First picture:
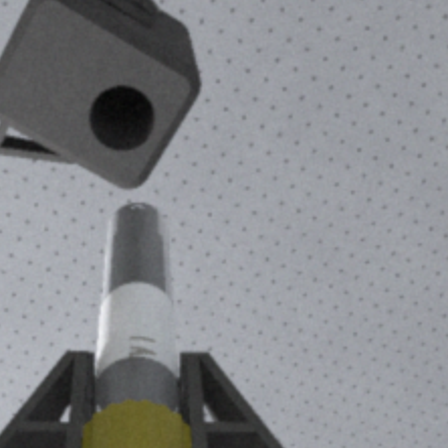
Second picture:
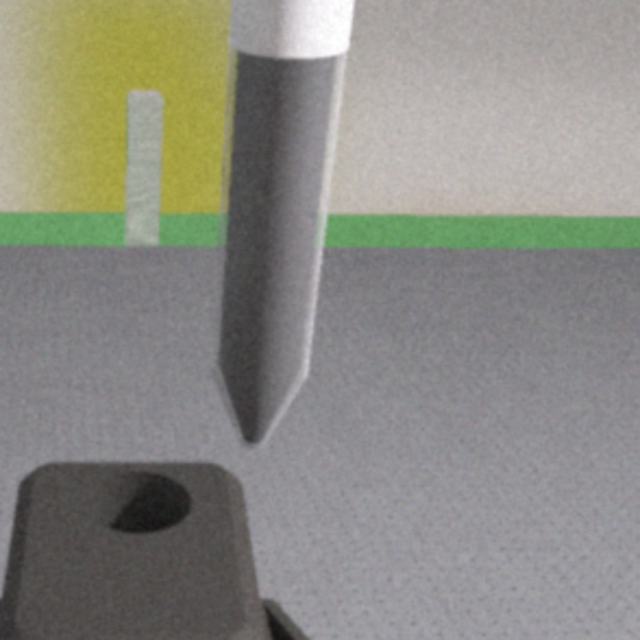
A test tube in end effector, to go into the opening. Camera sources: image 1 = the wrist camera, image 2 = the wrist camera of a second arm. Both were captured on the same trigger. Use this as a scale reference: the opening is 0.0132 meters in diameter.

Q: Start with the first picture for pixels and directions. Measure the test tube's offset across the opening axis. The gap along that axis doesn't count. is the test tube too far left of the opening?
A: no
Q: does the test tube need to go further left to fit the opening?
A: yes
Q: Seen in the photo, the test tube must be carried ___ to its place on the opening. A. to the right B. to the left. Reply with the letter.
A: B
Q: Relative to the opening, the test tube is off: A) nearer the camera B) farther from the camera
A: B
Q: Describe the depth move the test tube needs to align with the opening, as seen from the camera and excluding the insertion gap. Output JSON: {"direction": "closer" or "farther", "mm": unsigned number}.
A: {"direction": "closer", "mm": 19.1}
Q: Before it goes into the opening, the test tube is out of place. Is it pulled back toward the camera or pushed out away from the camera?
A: Pushed out
